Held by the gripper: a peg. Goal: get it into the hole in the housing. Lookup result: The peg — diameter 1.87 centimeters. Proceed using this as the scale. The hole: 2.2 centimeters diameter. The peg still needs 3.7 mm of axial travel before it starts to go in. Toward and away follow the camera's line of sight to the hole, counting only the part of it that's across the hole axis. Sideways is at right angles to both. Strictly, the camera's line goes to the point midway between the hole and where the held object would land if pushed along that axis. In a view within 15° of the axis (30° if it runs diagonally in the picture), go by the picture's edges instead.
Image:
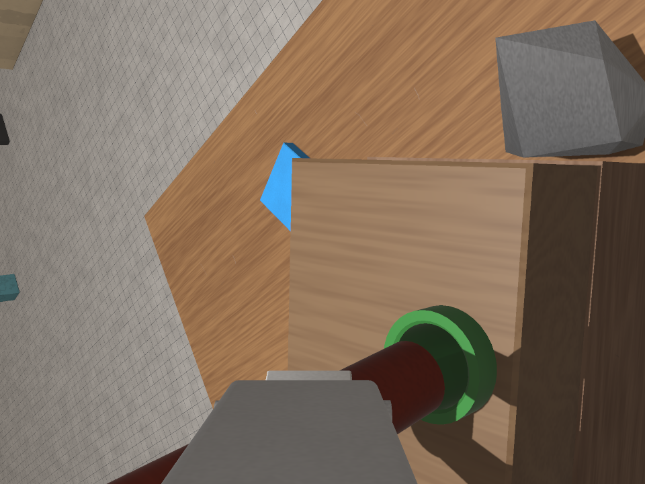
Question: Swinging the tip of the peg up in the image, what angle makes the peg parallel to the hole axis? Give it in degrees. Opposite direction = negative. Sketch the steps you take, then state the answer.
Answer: Tip at [417, 374]
10 mm back along its center line: [392, 388]
If it were straight, that would be at [393, 383]
The difference has a component of 4.4 px down in the image
At about 4.33 px/mm, that's 4.4 / 4.33 = 1.0 mm
Its tail end leans asin(1.0 / 10) = 6° that way, so its tip points up in the image
Answer: -6

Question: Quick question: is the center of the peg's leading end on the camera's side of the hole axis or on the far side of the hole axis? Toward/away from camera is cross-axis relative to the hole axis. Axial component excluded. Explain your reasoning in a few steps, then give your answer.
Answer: Tip at [417, 374], hole at [428, 367]
Gap along the axis ≈ 3.7 mm
Pushed straight in, it lands at [426, 371]
Its miss has a component of 3.2 px away from the camera
Scale that way ≈ 3.12 px/mm
Offset = 3.2 / 3.12 = 1.0 mm
Answer: far side

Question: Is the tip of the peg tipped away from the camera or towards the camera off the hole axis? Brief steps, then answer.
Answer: If it were straight, the peg would be seen about 39° from end-on
It's seen about 44° from end-on
Its tail end leans 44 - 39 = 5° away from the camera, so its tip points towards the camera
Answer: towards

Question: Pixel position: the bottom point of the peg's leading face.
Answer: [430, 401]

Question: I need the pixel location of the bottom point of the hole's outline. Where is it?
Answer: [445, 409]

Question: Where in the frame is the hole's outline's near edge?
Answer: [461, 354]

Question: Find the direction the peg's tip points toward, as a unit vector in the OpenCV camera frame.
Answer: [0.71, -0.20, 0.68]

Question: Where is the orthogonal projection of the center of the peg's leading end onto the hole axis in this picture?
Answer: [419, 370]
